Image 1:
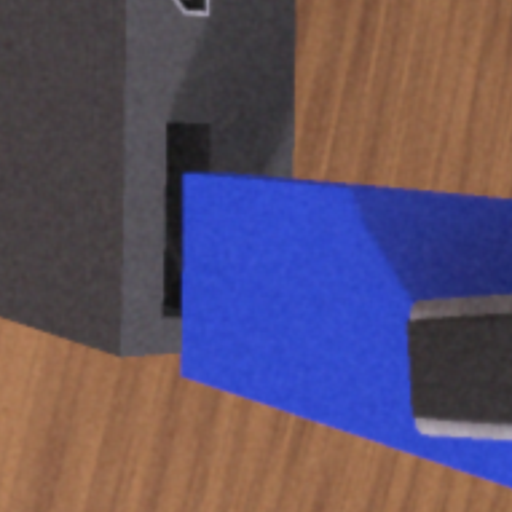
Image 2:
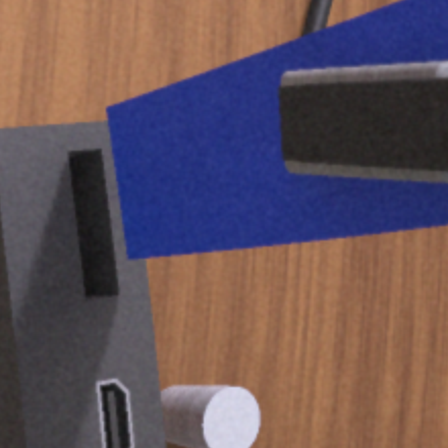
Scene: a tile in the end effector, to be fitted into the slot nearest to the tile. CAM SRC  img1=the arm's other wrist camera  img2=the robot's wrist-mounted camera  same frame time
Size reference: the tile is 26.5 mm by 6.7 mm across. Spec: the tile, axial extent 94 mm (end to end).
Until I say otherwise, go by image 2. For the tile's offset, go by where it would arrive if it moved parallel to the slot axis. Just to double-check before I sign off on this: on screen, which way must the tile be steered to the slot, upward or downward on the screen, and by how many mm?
Downward, 6.1 mm

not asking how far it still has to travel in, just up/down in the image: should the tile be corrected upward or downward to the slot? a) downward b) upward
a

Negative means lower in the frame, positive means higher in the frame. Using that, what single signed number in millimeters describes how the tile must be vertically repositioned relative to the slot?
-6.1 mm

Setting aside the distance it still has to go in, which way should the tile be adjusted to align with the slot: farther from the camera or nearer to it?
Nearer

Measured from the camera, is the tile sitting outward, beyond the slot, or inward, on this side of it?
Outward
